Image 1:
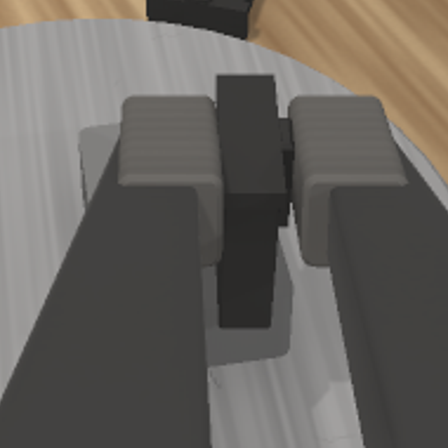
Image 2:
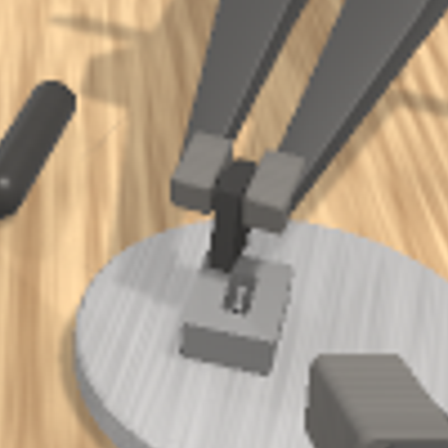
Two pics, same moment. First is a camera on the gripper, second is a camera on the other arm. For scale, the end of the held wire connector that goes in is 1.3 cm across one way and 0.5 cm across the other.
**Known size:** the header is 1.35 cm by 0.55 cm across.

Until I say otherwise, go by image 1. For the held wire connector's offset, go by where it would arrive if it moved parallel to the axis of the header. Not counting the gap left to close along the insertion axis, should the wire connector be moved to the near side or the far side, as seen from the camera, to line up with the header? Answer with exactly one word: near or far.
far
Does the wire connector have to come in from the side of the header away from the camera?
No
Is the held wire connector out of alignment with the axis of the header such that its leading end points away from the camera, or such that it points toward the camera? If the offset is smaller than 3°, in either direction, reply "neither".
neither
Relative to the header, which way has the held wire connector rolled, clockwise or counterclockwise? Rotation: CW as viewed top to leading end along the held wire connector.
Clockwise
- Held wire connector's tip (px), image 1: [241, 274]
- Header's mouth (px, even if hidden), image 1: [179, 206]
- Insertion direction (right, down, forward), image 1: [0.01, 0.83, 0.55]
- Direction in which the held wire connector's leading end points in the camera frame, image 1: [0.00, 0.81, 0.59]
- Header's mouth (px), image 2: [239, 293]
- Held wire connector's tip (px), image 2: [228, 255]
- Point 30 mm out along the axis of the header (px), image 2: [256, 174]
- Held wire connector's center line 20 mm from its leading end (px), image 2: [237, 177]
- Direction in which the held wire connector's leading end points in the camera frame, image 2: [0.01, 0.87, 0.50]
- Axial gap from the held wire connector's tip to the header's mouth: 1.0 mm
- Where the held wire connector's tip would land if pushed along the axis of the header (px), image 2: [227, 259]
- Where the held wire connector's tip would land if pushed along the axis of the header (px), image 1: [241, 281]
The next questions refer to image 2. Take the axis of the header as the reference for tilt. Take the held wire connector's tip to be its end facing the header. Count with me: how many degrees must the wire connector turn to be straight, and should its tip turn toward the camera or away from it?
2 degrees, away from the camera.
